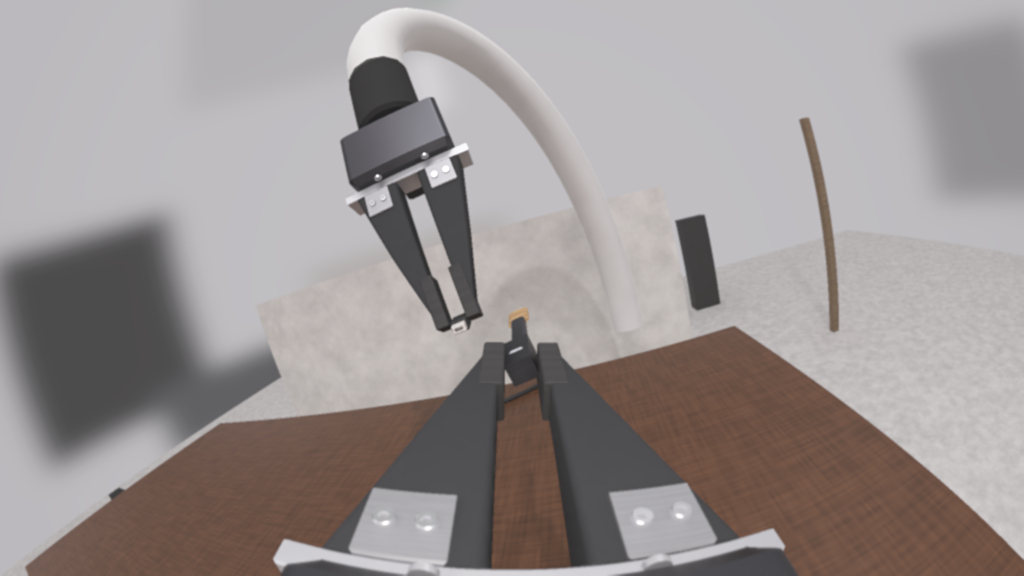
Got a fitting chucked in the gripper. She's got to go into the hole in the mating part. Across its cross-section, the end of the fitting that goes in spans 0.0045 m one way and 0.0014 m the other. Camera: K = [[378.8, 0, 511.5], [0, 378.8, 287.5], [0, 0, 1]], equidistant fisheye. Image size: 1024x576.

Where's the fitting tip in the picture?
(517, 309)
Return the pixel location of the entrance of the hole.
(458, 329)
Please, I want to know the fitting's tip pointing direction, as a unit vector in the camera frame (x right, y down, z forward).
[-0.01, -0.26, 0.97]
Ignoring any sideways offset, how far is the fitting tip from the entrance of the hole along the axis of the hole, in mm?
Unclear when looking along the axis: probably 0 to 14 mm. A look from the side would help.
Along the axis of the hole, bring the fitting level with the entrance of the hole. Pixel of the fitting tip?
(517, 308)
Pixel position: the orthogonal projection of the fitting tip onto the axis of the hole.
(458, 330)
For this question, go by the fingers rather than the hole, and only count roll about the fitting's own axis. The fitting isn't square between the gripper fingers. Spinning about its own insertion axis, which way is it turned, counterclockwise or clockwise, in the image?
counterclockwise
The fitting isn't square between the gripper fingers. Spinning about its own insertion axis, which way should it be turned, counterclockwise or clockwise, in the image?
clockwise
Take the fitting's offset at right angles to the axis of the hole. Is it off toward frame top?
Yes
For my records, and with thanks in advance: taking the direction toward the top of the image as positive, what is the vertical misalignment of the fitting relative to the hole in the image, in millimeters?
+11.4 mm
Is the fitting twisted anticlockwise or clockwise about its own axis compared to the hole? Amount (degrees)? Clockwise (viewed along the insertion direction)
Can't tell exactly from this view: probably between 16° clockwise and 14° anticlockwise. I'd look again from closer, or from another side.
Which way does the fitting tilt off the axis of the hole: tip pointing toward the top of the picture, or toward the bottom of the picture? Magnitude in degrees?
7° up
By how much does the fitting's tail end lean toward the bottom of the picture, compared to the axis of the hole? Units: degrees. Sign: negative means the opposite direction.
7
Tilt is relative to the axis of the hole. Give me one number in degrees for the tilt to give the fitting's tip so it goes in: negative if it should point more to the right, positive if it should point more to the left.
+3°
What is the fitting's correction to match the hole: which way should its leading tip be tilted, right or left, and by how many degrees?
Left, 3 degrees
